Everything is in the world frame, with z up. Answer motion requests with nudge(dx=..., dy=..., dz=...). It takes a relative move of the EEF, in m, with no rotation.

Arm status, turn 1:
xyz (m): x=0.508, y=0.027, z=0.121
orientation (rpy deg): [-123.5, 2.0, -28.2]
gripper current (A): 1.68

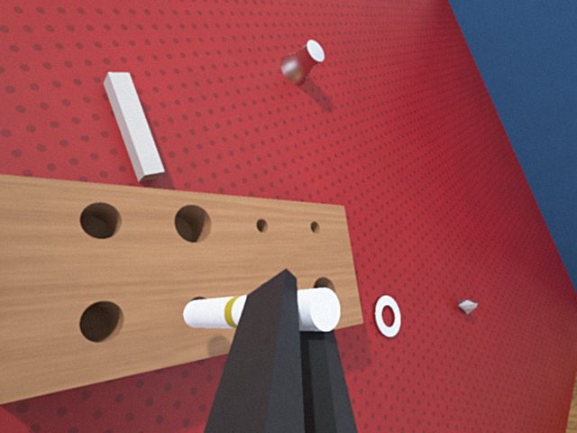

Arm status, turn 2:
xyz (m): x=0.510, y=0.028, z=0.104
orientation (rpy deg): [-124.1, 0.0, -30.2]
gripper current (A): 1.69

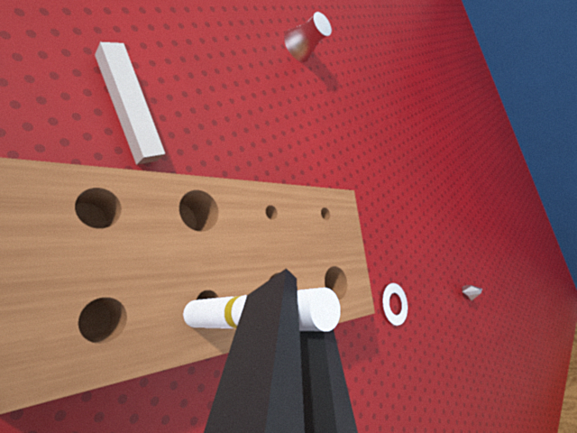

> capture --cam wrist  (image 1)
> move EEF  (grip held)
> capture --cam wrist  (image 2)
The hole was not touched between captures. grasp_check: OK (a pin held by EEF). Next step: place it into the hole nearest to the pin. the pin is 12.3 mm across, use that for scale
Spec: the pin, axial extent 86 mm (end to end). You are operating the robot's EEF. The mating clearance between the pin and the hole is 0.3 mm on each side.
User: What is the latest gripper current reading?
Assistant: 1.69 A
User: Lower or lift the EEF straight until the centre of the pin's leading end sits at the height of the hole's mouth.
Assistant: nudge(dx=0.000, dy=0.000, dz=0.000)
